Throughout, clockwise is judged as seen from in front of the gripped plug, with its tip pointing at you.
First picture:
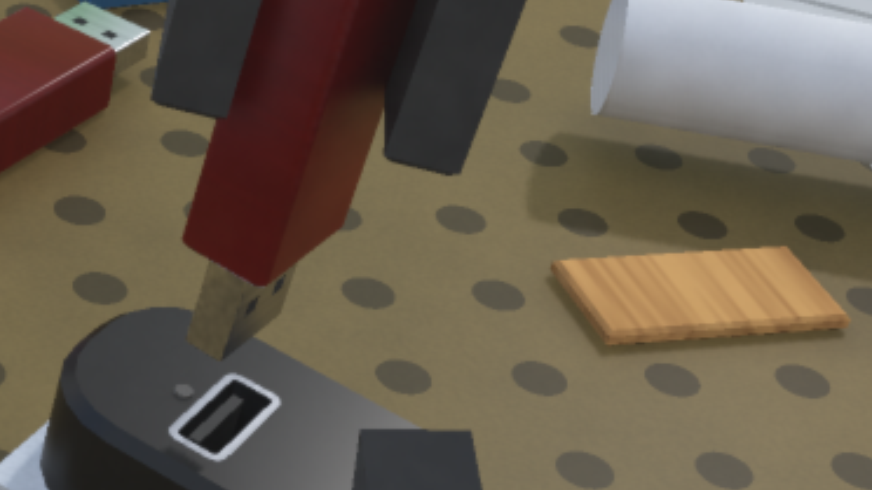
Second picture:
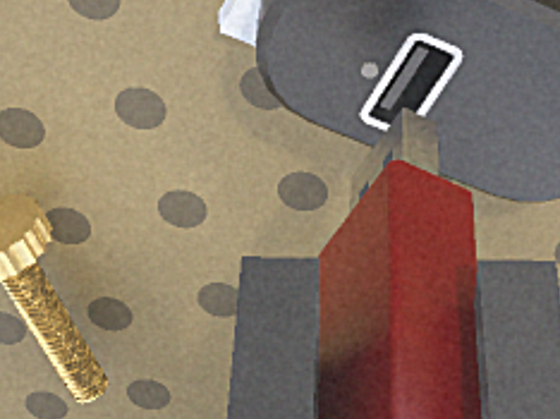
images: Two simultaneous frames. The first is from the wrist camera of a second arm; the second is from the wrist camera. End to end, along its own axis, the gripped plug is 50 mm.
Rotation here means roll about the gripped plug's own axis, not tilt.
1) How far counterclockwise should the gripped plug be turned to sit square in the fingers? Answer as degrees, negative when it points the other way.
-29
